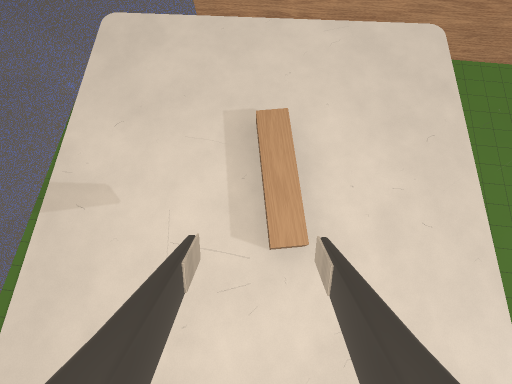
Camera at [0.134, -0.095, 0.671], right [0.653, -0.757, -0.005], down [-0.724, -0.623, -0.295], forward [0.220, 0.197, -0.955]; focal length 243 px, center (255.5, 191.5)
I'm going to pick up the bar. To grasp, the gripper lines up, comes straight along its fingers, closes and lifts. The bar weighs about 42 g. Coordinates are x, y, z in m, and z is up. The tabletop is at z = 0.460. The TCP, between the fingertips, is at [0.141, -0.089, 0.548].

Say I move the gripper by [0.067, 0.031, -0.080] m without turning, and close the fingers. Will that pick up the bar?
Yes

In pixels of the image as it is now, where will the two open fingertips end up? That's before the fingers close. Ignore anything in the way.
[248, 172] and [312, 173]

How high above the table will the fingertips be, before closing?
0.008 m
